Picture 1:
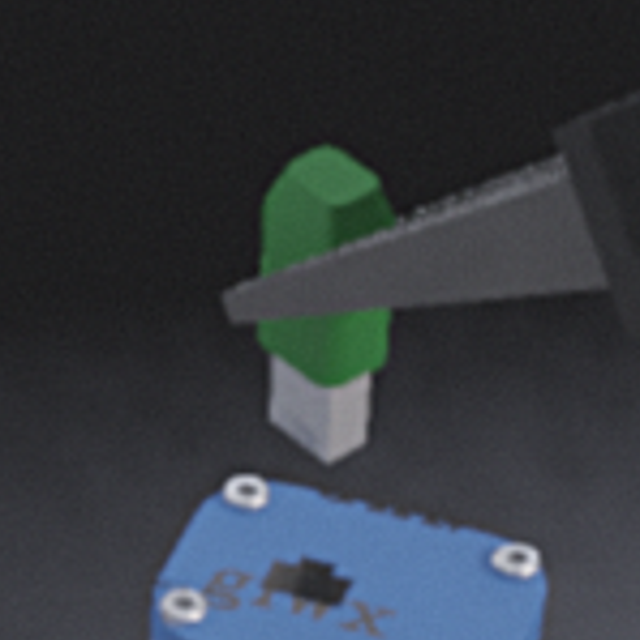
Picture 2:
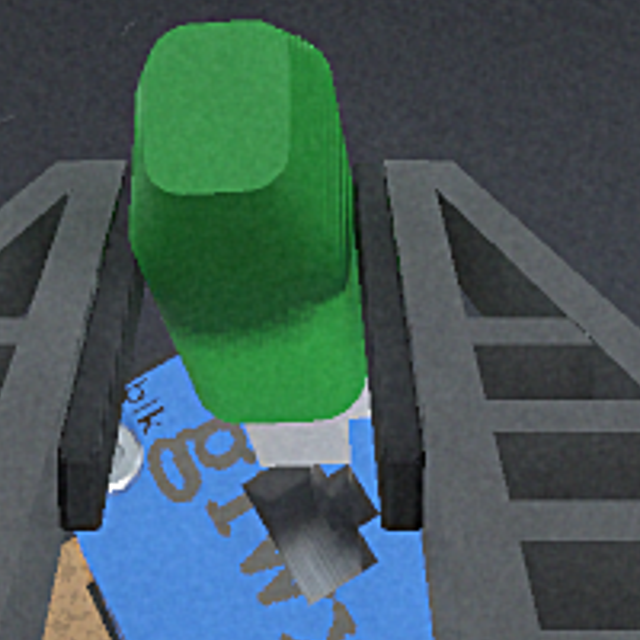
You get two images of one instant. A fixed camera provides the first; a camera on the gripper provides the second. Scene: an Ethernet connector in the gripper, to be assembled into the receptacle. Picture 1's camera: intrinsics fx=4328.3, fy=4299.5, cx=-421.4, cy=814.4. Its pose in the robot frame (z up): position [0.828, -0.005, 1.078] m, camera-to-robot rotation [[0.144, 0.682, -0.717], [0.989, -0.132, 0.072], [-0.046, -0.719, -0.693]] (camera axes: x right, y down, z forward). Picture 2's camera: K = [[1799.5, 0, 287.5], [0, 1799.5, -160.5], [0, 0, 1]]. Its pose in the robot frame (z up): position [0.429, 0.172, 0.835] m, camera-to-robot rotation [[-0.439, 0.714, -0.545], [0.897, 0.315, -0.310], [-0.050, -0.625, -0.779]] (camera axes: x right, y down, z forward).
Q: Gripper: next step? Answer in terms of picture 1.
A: Swing the Ethernet connector's rear end 4 degrees away from the viewer, pivoting on its lower end. Twist it 30 degrees anticlockwise, as seen from its rear end. Move the Ethernet connector 1 mm to the right and 2 mm toward the viewer. Then guide it straight in.
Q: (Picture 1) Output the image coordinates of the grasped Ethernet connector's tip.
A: [317, 431]
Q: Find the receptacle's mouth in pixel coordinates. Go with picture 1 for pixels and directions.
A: [306, 583]
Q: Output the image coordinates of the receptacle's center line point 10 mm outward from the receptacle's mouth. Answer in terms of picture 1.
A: [311, 529]
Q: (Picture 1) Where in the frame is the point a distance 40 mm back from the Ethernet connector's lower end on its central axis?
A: [330, 204]
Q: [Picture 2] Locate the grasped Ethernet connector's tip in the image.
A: [305, 389]
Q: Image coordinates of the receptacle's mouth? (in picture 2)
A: [308, 522]
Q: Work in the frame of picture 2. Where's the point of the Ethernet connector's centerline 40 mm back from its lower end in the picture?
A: [229, 144]
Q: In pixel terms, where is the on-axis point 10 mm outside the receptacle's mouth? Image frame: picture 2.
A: [303, 482]
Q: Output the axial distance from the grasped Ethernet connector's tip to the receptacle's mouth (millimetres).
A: 26 mm
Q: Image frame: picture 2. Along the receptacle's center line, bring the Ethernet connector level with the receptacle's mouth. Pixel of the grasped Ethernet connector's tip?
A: [317, 504]
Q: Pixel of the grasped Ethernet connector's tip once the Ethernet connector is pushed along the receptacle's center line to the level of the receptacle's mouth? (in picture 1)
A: [303, 575]
